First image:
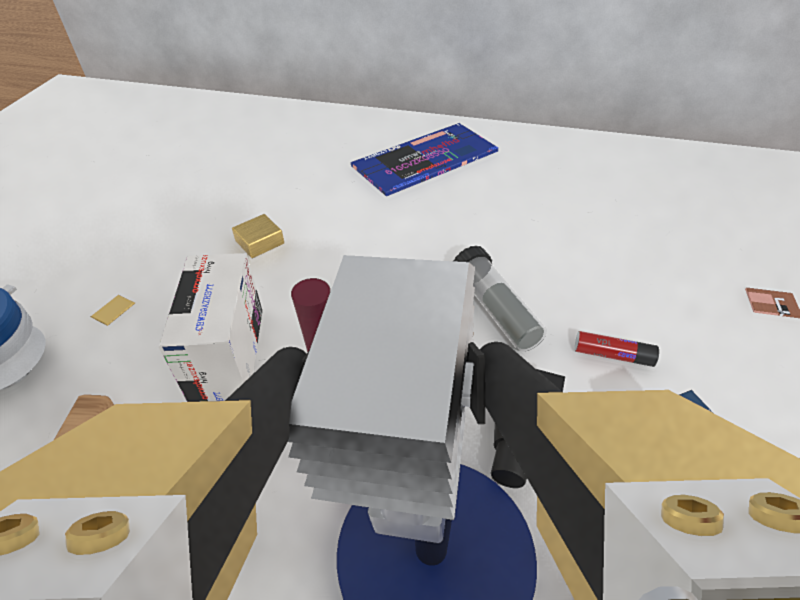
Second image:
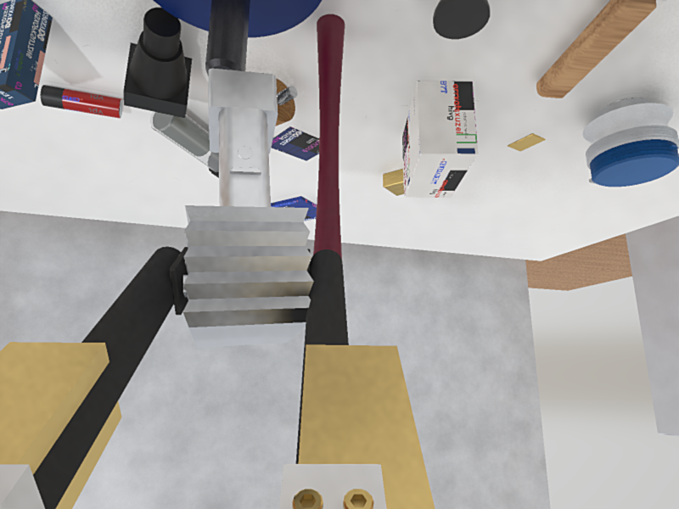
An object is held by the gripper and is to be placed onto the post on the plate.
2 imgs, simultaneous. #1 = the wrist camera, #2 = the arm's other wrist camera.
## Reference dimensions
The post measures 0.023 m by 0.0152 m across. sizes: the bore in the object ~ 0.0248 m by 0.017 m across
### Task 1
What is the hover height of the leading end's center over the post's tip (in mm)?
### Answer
13.6 mm
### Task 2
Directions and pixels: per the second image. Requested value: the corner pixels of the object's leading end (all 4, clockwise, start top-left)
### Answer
[208, 67], [276, 73], [268, 122], [209, 118]
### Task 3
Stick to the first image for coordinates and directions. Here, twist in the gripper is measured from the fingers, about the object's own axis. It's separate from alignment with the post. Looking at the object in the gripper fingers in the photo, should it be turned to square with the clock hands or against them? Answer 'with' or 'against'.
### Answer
against
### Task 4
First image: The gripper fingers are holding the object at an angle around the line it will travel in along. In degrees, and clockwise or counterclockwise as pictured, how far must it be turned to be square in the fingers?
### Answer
12 degrees, counterclockwise
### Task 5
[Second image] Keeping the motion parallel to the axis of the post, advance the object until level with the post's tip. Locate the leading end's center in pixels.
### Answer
[243, 69]
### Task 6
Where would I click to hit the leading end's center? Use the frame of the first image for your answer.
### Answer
[414, 493]
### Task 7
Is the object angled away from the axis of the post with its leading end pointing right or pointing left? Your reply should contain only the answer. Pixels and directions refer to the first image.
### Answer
right
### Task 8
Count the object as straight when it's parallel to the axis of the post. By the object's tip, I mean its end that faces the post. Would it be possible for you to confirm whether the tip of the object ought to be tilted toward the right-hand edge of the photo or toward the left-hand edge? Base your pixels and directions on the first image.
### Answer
It ought to be tilted toward the left-hand edge.
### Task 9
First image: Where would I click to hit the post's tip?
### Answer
[435, 489]
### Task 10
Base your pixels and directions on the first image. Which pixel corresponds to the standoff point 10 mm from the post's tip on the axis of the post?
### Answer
[436, 477]
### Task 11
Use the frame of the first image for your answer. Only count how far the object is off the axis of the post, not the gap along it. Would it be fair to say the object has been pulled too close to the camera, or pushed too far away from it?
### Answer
pulled
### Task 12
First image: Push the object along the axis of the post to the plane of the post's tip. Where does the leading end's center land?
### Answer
[414, 508]
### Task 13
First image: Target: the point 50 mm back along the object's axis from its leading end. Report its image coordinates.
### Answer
[403, 429]
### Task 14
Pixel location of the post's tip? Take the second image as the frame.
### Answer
[225, 80]
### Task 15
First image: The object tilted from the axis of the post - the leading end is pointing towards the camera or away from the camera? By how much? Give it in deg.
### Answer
away, 3°
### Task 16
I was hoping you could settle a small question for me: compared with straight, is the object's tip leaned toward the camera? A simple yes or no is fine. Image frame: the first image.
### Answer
No
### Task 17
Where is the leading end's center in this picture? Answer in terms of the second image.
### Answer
[241, 97]
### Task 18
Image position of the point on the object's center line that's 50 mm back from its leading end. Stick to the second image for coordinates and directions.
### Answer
[243, 209]
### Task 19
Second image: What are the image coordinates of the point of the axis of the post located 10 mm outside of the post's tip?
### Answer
[223, 100]
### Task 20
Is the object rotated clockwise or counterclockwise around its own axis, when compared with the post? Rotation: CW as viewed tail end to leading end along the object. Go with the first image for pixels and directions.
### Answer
clockwise
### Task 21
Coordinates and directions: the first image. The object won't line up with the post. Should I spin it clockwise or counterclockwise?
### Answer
Spin it 12° counterclockwise.
